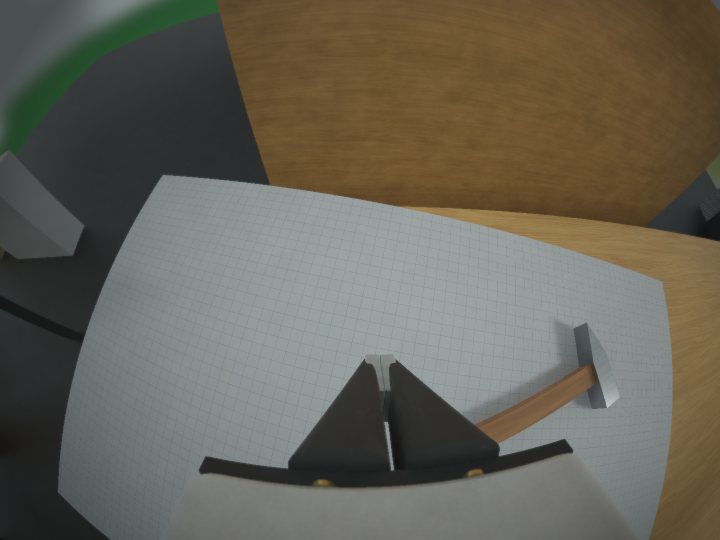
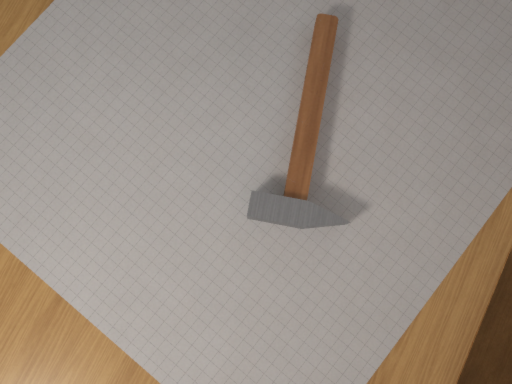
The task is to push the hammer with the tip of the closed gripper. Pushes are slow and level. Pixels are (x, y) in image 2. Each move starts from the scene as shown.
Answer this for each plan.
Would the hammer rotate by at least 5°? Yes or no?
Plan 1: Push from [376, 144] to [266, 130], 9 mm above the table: Yes
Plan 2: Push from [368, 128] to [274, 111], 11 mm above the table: Yes
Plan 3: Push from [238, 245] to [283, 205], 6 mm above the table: Yes
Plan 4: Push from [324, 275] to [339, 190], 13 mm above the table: Yes
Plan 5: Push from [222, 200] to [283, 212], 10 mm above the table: Yes
